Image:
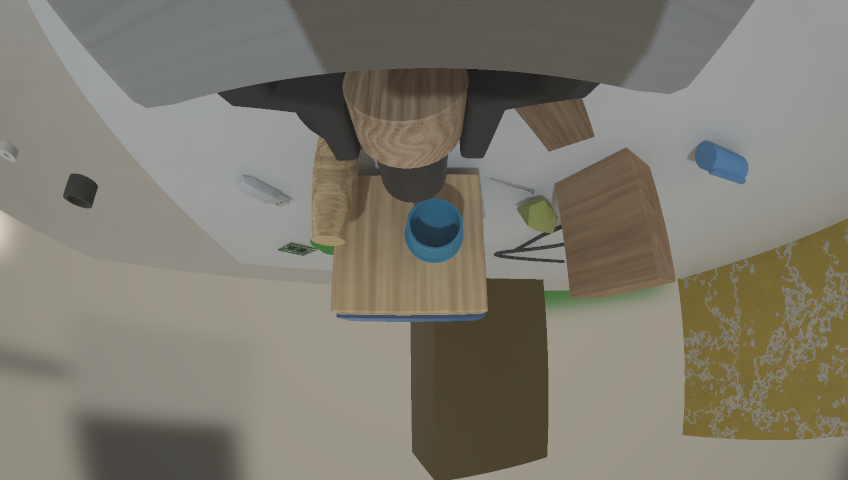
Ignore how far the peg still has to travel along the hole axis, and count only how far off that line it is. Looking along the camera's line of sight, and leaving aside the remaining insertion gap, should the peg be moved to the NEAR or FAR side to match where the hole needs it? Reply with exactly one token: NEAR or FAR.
NEAR
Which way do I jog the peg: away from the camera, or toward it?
toward
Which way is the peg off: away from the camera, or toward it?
away
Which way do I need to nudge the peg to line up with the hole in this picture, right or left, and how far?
Right, 9 mm
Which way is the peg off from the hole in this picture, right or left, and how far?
Left, 9 mm
